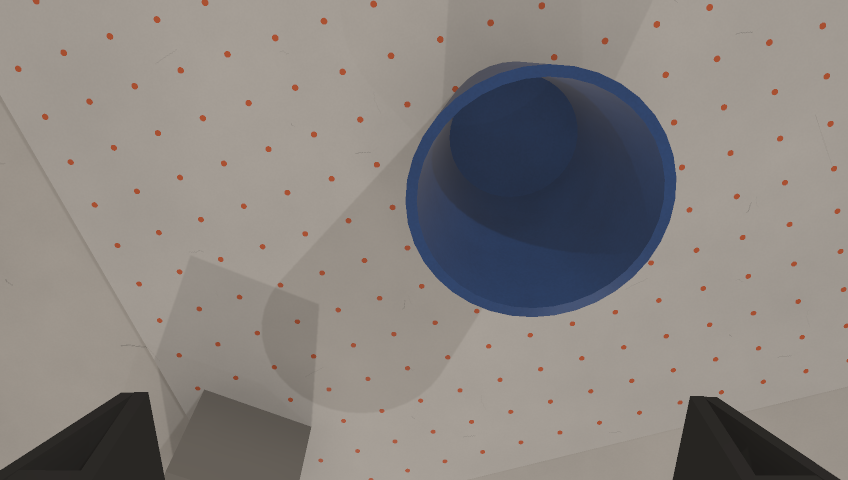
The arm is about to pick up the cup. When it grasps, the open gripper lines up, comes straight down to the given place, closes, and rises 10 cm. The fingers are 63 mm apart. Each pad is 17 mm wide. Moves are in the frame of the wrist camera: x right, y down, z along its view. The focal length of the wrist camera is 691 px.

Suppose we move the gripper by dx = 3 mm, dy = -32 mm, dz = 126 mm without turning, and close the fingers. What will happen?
The fingers miss it, and close on air.
